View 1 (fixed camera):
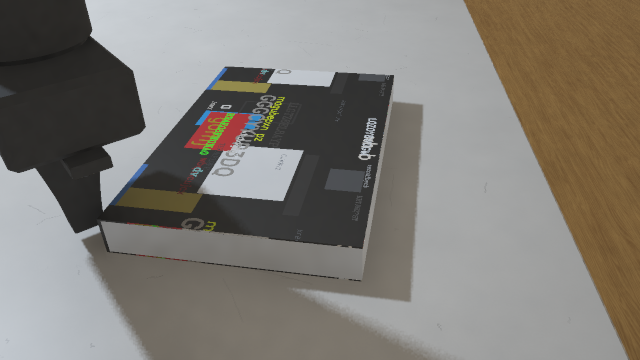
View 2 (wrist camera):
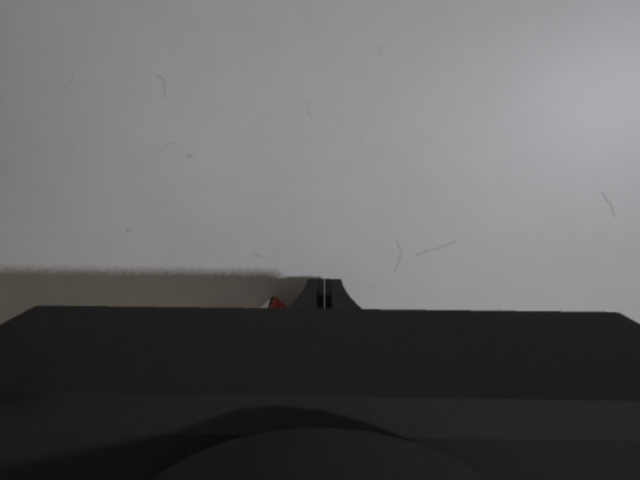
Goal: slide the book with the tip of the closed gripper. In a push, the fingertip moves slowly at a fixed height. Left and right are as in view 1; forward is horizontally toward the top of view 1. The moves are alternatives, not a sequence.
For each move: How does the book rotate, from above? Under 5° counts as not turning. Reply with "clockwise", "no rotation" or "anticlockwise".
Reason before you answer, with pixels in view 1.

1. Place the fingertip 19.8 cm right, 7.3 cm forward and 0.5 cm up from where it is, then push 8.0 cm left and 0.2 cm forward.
Center of mass: (276, 147)
Path: (415, 144) to (297, 145)
The line of the push goes through the center of mass.
That leaves almost no lever to turn it.
Answer: no rotation

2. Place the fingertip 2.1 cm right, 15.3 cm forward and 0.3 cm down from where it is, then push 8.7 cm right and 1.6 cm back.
Center of mass: (276, 147)
Path: (181, 107) to (287, 114)
Looking along the push, its line passes 6.1 cm left of the center of mass.
Pushing on the left turns it clockwise.
Answer: clockwise

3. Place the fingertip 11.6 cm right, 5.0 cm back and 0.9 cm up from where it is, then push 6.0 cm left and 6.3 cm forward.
Center of mass: (276, 147)
Path: (284, 269) to (186, 195)
Looking along the push, its line passes 7.7 cm left of the center of mass.
Pushing on the left turns it clockwise.
Answer: clockwise

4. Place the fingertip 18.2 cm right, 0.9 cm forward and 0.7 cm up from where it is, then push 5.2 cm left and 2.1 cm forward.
Center of mass: (276, 147)
Path: (403, 198) to (314, 179)
Looking along the push, its line passes 3.2 cm left of the center of mass.
Pushing on the left turns it clockwise.
Answer: clockwise

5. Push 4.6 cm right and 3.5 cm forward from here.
Center of mass: (276, 147)
Path: (87, 223) to (180, 187)
Looking along the push, its line passes 0.3 cm left of the center of mass.
The fingertip meets that side 48° from head-on, so it slides along it, and the force ends up right of the center of mass.
That turns it counterclockwise.
Answer: anticlockwise

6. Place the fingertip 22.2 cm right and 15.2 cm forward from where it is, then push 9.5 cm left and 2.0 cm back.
Center of mass: (276, 147)
Path: (430, 98) to (311, 112)
Looking along the push, its line passes 5.1 cm right of the center of mass.
Pushing on the right turns it counterclockwise.
Answer: anticlockwise
